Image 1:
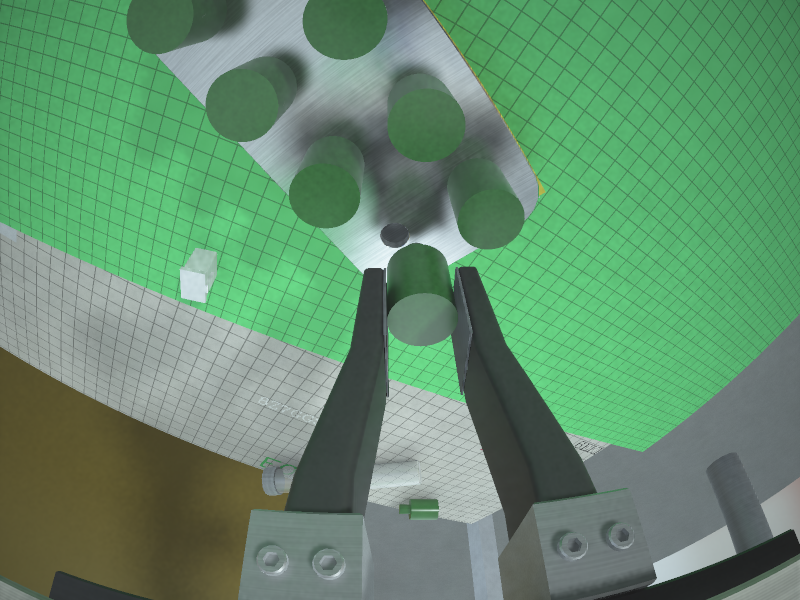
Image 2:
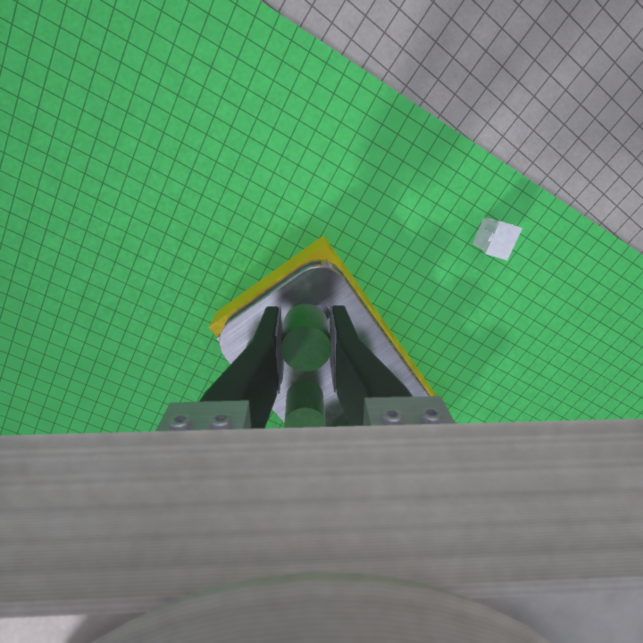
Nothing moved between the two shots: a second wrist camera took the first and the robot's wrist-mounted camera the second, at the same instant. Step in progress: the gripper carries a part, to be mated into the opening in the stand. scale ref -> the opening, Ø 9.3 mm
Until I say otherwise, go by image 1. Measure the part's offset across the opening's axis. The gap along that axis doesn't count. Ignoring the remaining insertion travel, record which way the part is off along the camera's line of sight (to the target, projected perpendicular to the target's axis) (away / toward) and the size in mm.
Away, 2.6 mm
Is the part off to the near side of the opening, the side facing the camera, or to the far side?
far
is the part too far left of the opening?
no
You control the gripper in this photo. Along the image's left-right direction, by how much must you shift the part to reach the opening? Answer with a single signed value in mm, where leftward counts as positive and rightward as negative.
+6.3 mm
